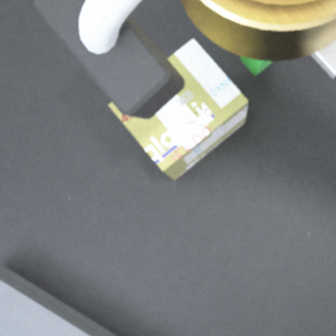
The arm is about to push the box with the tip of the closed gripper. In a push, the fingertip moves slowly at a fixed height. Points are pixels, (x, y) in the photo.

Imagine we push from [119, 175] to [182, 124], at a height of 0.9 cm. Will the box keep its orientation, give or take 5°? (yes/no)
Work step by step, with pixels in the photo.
In the photo, it goes mostly right.
The center of mass is at [183, 114]. Projected to the push's height, it's at [186, 121].
The push's line passes through the center of mass.
Pushing right, through the center of mass, slides it with almost no turn.
Answer: yes
